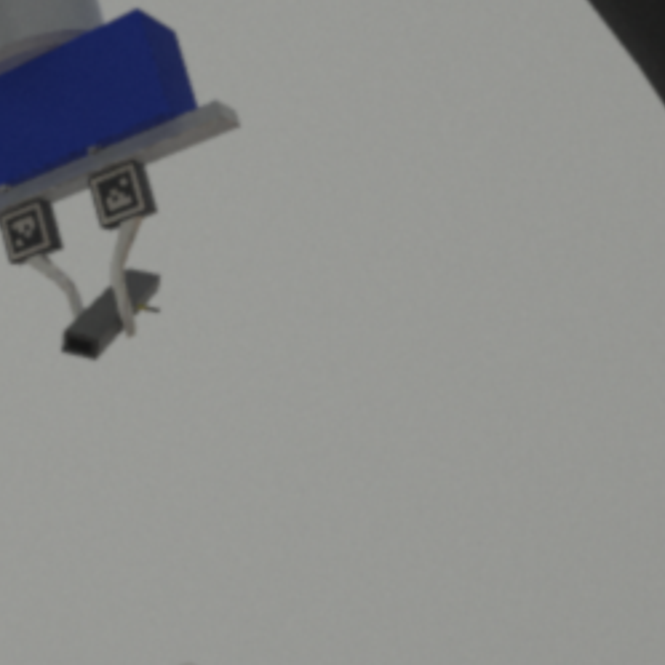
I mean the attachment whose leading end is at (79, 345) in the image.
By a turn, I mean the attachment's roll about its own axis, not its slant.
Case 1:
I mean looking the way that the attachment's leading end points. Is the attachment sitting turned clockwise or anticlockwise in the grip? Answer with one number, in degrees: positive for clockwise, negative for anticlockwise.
-32

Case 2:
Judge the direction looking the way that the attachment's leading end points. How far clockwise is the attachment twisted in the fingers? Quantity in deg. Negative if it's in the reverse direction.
-32

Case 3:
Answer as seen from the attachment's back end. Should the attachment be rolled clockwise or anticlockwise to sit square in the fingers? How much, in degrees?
clockwise, 32°

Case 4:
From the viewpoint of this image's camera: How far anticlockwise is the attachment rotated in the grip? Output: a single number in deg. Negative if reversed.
-32
